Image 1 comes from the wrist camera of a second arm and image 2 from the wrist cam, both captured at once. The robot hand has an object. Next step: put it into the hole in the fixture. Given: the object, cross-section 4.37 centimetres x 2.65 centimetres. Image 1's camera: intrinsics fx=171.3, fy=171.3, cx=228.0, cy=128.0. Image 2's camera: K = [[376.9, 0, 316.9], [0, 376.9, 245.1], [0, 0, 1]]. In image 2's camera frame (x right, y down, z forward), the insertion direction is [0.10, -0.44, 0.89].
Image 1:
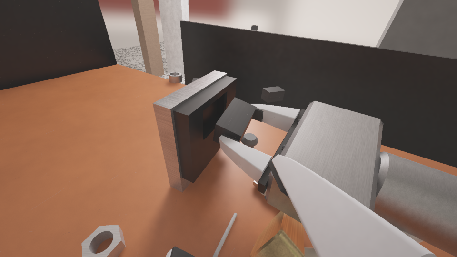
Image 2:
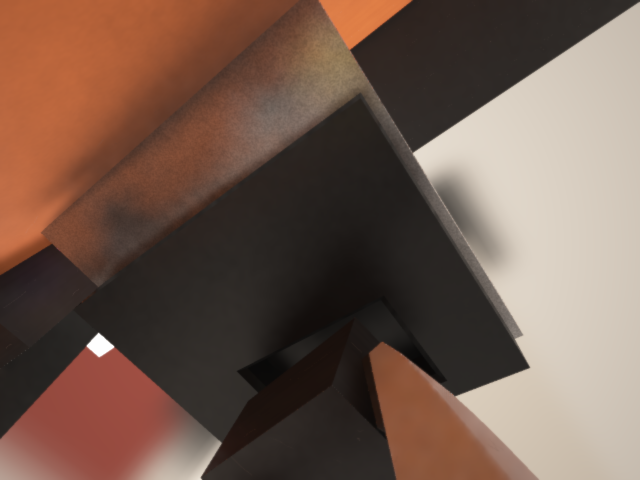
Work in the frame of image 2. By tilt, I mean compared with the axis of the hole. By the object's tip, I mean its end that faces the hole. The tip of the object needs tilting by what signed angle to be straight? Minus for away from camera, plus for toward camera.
+7°
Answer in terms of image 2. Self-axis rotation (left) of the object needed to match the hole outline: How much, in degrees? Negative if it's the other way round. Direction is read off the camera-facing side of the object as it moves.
-12
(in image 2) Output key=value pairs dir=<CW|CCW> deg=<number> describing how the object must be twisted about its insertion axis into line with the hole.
dir=CW deg=12
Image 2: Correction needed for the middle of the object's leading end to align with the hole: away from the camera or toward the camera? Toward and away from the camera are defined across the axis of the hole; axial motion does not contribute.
Away
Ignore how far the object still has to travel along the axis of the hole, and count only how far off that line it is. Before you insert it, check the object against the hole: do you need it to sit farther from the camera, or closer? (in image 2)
Farther
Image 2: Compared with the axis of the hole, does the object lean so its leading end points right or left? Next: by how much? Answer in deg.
9° right
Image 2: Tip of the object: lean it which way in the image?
Left
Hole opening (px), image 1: [215, 114]
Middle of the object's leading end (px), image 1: [223, 118]
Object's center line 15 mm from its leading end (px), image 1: [236, 124]
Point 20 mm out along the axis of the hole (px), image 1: [233, 119]
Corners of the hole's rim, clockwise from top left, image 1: [204, 112], [226, 93], [224, 116], [204, 138]
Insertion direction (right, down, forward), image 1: [-0.91, -0.29, 0.30]
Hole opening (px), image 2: [338, 375]
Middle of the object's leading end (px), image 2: [331, 397]
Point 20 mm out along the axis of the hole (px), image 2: [334, 437]
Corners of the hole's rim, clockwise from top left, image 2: [245, 372], [381, 304], [437, 378], [304, 432]
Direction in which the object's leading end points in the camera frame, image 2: [0.26, -0.31, 0.92]
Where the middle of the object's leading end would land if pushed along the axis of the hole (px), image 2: [334, 371]
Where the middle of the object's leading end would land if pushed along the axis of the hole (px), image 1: [216, 116]
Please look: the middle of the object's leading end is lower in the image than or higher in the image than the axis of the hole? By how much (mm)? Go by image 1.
1.4 mm lower
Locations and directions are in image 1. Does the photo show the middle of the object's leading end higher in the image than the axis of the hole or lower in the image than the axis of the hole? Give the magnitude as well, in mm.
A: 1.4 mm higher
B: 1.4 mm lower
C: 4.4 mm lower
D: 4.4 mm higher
B
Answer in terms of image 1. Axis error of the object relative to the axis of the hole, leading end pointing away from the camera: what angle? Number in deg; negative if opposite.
-9
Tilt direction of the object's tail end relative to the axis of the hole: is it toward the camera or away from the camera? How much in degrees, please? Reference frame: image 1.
9° away
